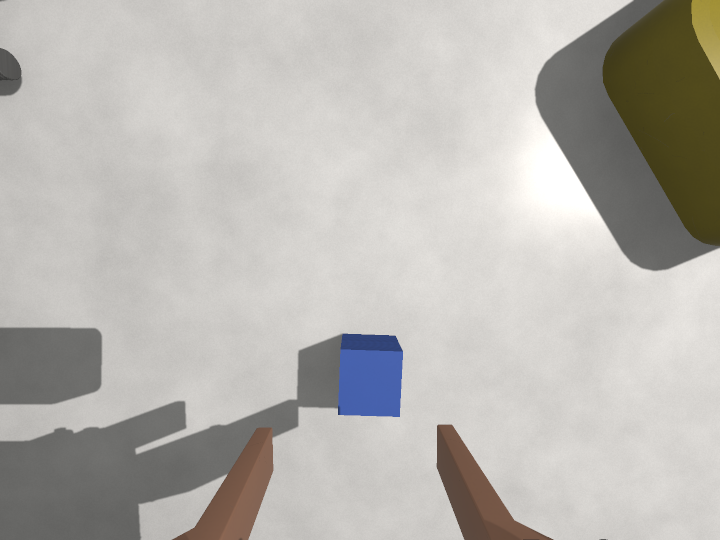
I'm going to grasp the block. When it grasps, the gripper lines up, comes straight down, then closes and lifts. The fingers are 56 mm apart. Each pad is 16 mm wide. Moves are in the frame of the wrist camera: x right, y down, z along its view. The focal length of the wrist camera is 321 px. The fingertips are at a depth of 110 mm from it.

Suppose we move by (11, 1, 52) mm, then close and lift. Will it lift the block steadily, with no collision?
Yes.

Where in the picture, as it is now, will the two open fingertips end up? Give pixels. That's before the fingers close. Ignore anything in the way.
(323, 393) and (434, 391)

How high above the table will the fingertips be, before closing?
23 mm

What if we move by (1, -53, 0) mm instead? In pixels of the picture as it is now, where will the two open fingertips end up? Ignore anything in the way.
(275, 294) and (439, 292)

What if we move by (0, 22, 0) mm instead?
(272, 513) and (436, 509)

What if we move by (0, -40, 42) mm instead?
(297, 315) and (415, 314)

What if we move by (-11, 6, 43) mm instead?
(273, 412) and (391, 410)
